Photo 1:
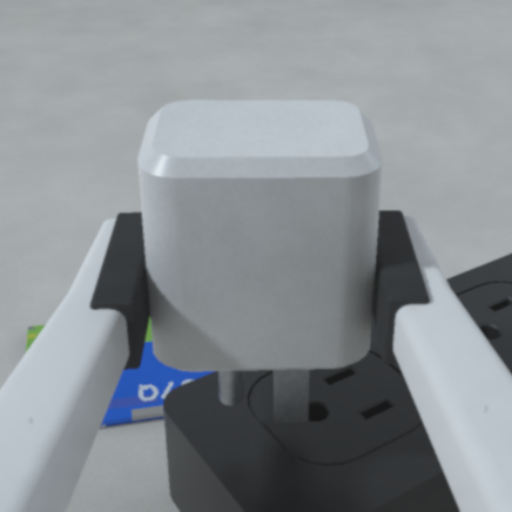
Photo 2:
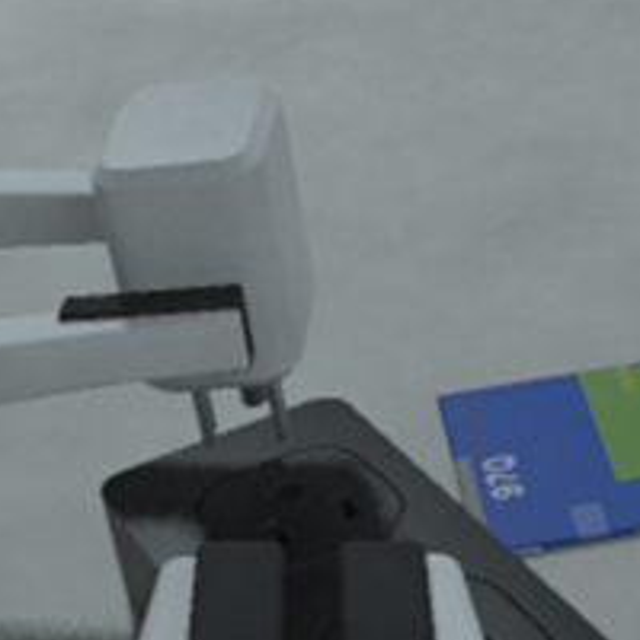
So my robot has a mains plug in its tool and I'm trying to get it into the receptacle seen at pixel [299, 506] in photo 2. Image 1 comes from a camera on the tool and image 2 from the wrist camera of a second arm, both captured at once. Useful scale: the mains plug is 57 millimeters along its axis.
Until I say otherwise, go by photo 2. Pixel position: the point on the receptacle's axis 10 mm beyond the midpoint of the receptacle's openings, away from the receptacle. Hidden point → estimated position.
(290, 457)
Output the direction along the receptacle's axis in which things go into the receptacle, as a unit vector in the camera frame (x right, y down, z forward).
[0.11, 0.82, 0.56]
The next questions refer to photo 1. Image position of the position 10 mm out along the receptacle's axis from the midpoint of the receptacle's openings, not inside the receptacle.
(339, 361)
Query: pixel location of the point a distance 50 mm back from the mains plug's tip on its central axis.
(261, 163)
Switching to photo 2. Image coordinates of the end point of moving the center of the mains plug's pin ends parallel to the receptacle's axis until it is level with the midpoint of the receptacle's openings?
(259, 460)
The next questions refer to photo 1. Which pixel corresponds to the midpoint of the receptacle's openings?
(338, 400)
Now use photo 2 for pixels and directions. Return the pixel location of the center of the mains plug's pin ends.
(250, 419)
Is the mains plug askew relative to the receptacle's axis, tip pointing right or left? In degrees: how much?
Right, 1°
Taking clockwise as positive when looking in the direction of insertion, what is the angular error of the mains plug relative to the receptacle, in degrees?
32°
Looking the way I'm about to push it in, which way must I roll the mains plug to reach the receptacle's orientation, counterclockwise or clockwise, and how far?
Counterclockwise, 32°.
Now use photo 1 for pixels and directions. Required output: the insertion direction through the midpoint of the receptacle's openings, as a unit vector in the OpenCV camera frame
[-0.03, 0.89, 0.46]
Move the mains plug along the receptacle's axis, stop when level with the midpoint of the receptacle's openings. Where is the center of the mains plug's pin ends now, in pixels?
(263, 432)
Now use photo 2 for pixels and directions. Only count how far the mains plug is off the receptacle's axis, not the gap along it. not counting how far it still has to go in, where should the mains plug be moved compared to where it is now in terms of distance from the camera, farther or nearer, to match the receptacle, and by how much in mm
nearer, 17 mm
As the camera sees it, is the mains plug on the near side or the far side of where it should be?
the far side
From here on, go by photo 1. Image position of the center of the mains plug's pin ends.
(262, 398)
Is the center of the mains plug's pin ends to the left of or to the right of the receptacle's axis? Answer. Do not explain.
Left
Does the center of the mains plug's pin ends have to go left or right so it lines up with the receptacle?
Right
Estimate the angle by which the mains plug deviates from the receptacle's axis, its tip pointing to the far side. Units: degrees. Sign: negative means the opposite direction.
1
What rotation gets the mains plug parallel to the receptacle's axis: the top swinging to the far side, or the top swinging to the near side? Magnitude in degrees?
Far side, 1°
